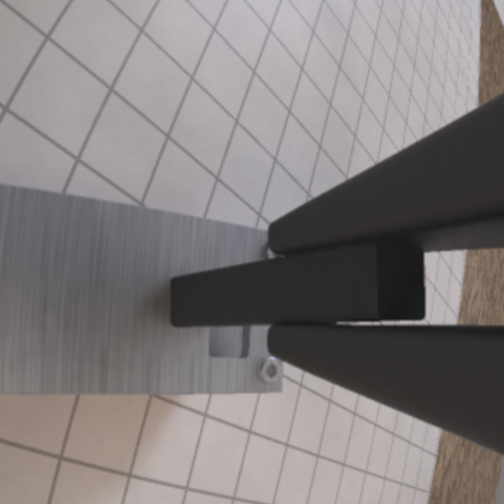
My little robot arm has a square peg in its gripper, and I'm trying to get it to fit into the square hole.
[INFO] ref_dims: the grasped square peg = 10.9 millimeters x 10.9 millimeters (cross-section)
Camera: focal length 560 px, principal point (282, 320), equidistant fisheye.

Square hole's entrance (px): (230, 333)
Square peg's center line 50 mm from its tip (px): (365, 284)

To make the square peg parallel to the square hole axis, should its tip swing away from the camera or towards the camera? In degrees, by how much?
0 degrees

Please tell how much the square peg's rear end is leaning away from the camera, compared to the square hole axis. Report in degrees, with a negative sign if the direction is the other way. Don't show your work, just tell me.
0
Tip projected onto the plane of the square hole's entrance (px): (191, 302)
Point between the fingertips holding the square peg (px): (302, 290)
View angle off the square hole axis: 34 degrees
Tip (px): (192, 302)

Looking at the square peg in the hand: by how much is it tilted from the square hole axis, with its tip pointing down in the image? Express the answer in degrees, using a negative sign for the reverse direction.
1

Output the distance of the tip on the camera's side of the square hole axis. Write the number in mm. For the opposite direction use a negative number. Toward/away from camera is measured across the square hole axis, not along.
10.0

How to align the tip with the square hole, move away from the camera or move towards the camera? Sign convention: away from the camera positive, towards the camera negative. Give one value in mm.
10.0

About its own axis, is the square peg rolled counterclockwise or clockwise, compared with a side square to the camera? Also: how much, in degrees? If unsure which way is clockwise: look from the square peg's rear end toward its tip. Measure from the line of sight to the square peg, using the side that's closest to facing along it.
Clockwise, 7 degrees

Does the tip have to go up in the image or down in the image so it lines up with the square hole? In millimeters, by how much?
Down, 6.9 mm

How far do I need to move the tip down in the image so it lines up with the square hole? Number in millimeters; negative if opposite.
6.9

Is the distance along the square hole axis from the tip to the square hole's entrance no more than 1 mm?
Yes
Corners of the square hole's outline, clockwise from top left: (210, 306), (251, 310), (249, 358), (208, 357)
